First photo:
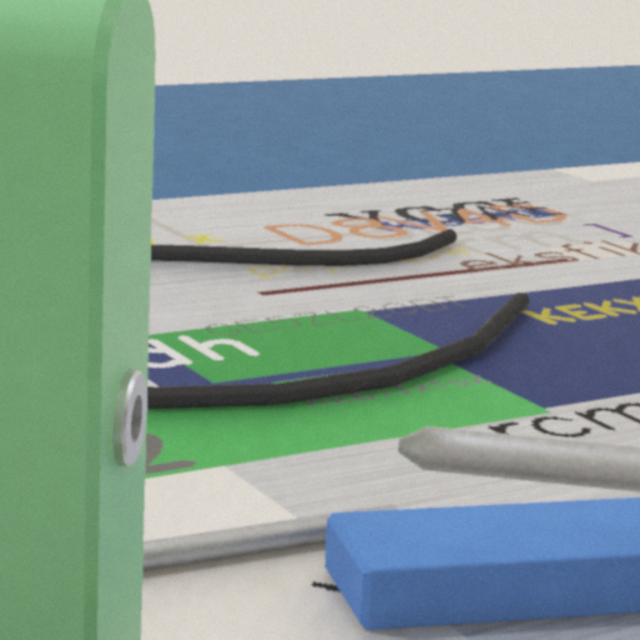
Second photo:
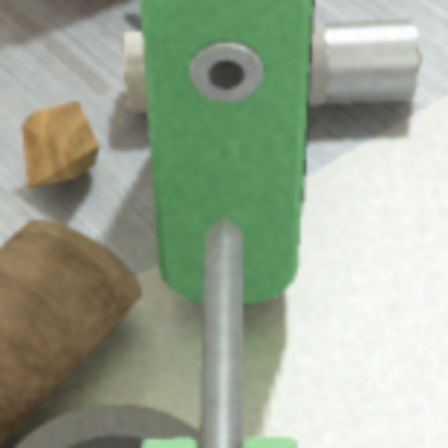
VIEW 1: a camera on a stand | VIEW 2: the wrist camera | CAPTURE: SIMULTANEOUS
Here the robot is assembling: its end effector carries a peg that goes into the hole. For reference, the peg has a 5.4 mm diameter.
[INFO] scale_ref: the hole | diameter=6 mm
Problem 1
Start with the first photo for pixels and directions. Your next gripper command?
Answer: It's lined up and straight, so push it straight in.
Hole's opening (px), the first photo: (136, 418)
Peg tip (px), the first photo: (398, 445)
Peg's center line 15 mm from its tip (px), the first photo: (522, 457)
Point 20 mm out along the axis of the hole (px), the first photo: (293, 434)
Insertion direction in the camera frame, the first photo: [-0.98, -0.08, 0.17]
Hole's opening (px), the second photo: (226, 74)
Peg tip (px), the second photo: (224, 221)
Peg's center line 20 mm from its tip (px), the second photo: (222, 328)
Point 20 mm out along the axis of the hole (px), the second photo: (225, 159)
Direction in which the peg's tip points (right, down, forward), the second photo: [0.04, -0.75, 0.66]
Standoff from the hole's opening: 33.1 mm
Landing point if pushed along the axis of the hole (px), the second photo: (226, 75)
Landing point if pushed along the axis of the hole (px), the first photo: (136, 419)
